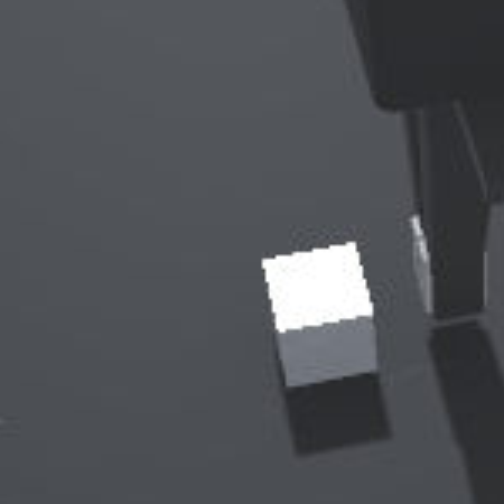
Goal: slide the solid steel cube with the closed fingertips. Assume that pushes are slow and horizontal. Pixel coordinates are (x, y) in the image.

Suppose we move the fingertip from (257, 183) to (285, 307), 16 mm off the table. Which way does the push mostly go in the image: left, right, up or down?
down

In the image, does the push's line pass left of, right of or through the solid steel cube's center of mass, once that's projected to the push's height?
Left of it

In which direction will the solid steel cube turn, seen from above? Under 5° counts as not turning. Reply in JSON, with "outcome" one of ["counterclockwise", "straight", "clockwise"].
{"outcome": "counterclockwise"}
